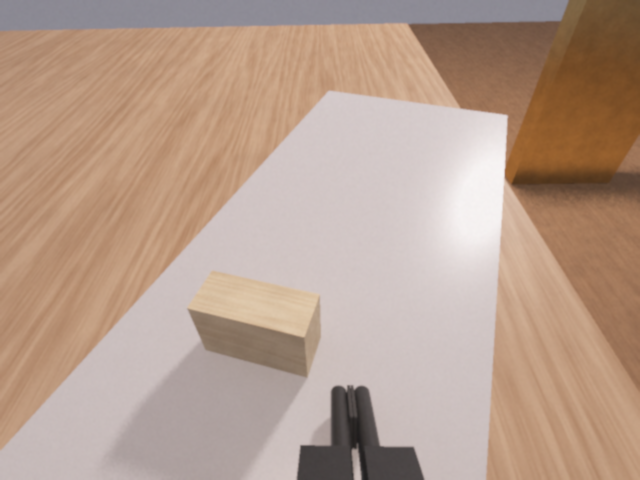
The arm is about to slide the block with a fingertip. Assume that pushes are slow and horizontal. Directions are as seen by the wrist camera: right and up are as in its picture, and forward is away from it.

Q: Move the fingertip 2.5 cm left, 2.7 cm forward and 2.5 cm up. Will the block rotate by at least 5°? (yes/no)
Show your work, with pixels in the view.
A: The push goes from [350, 399] to [299, 331].
In the view, it goes mostly up.
The center of mass is at [259, 323]. Projected to the push's height, it's at [262, 337].
The push's line passes right of the center of mass.
Pushing up, right of the center of mass, turns it counterclockwise.
Answer: yes
